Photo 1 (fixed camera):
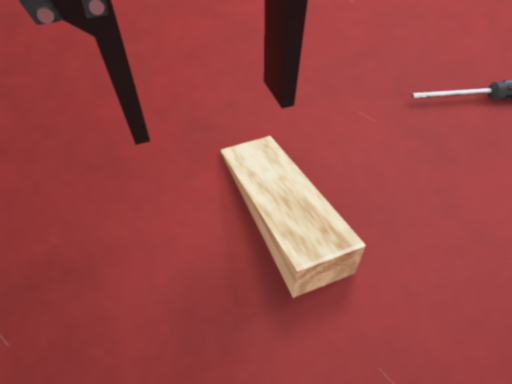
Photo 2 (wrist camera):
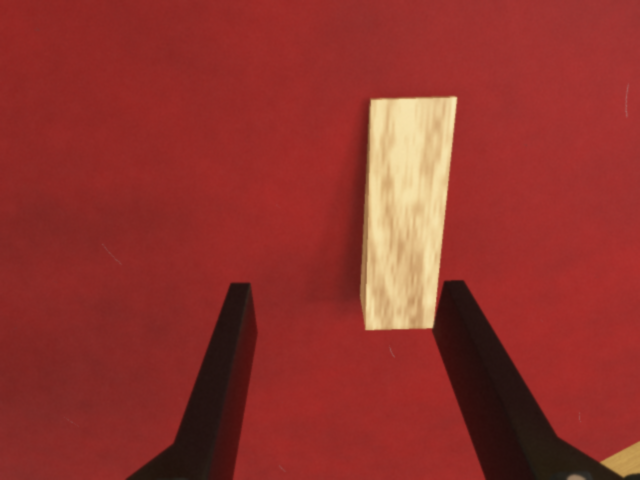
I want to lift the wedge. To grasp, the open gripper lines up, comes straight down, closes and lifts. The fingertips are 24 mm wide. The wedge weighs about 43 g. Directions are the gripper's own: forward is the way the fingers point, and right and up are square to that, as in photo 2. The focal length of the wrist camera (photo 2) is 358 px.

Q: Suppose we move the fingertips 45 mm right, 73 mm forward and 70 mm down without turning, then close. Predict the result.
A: It's held firmly, and lifts cleanly.
